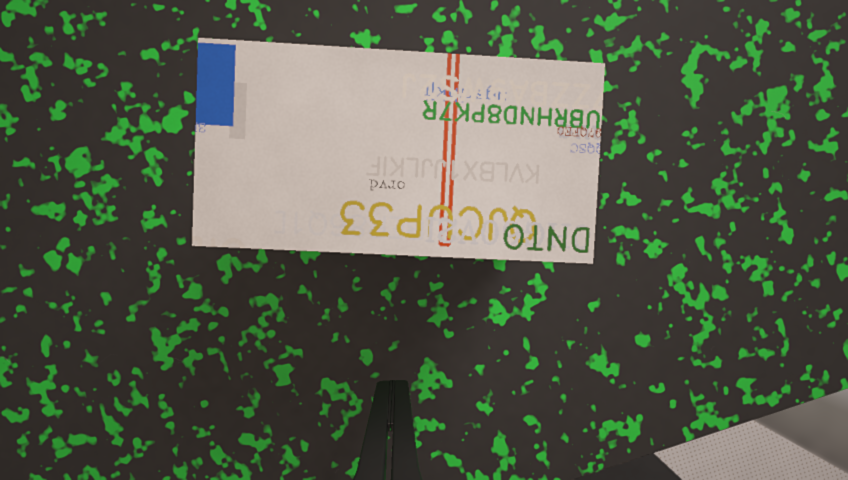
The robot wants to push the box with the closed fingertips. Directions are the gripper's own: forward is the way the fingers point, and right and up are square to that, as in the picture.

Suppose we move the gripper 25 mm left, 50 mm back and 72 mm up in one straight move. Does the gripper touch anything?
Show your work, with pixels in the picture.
Path of the gripper's tip: (392, 383) to (290, 293)
Height above the table: 15 mm to 84 mm
Nothing is in the way.
Answer: No
